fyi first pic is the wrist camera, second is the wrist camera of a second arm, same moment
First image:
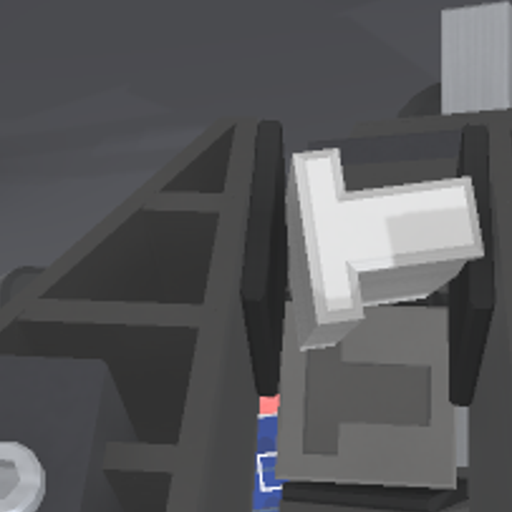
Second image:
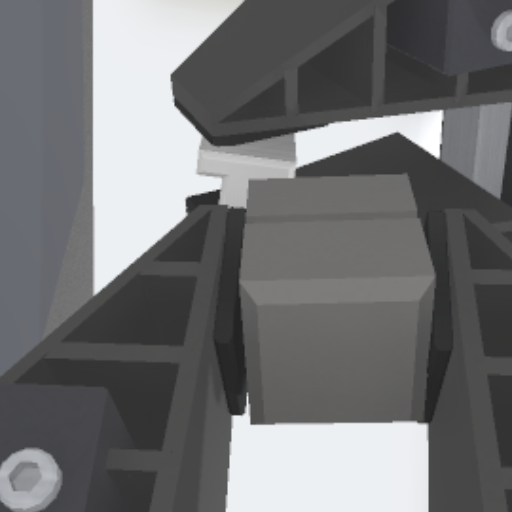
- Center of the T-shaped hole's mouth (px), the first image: (367,393)
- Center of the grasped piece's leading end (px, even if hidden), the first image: (354,277)
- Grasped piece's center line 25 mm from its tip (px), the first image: (387,232)
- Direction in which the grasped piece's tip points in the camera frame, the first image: [-0.02, 0.19, 0.98]
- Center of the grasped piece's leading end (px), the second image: (241,204)
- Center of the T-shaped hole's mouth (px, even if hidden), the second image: (327,243)
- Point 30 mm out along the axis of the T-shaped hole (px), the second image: (320,145)
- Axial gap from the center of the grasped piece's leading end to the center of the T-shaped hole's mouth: 8.0 mm
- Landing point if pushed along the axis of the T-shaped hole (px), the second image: (238,234)
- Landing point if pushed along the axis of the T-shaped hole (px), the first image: (354,287)

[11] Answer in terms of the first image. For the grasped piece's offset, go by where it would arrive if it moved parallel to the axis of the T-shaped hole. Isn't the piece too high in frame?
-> Yes

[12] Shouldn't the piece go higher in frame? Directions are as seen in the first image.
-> No

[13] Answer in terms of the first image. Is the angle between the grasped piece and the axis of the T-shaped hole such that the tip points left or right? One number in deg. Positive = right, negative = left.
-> -6

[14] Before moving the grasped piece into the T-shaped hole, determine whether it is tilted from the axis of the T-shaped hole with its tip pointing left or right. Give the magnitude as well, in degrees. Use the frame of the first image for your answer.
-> Left, 6°

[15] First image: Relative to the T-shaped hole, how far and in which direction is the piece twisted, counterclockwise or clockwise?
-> It's twisted 10° counterclockwise.

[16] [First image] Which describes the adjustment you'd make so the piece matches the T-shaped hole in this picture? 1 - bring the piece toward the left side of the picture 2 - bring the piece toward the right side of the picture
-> 2

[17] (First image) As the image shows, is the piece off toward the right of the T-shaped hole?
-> No
